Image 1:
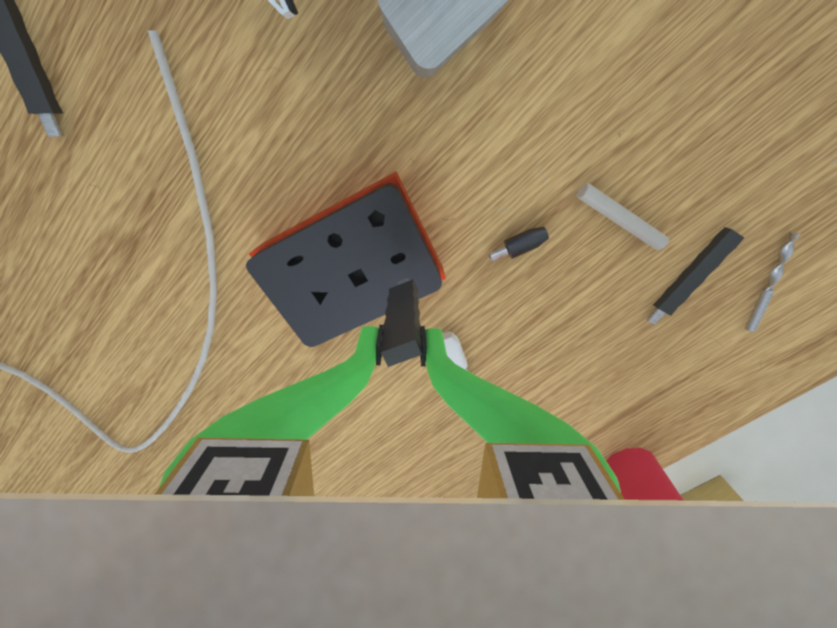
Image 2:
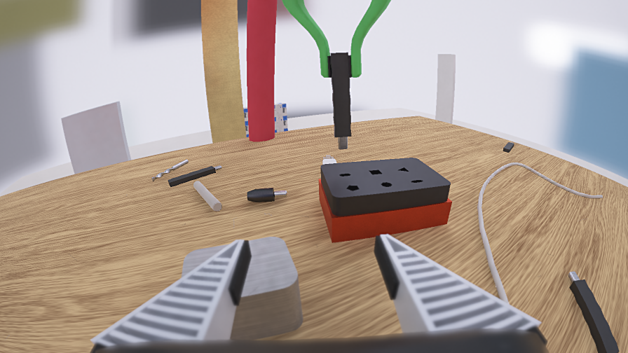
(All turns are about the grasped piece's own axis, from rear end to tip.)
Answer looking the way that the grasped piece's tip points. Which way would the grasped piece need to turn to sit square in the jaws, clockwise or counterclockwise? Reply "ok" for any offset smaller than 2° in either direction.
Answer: clockwise
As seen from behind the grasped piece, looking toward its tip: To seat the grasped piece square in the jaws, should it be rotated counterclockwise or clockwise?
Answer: clockwise
